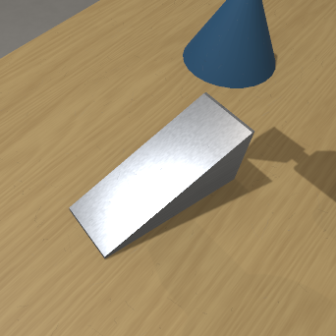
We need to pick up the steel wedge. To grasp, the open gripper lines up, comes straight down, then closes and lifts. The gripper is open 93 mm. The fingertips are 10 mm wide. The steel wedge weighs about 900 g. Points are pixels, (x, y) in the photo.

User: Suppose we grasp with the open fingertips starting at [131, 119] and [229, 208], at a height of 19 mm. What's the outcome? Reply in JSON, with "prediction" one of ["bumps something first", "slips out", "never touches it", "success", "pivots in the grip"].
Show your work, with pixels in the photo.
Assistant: Way in: clear.
The fingers overlap it by 17 mm from their tips.
Width at the pads: 42 mm
Once gripped, the pads press on it head-on.
Weight: about 900 g
Center of mass: [175, 169], 4 mm horizontally from the middle of where it's gripped
The pads can hold that.
Answer: {"prediction": "success"}
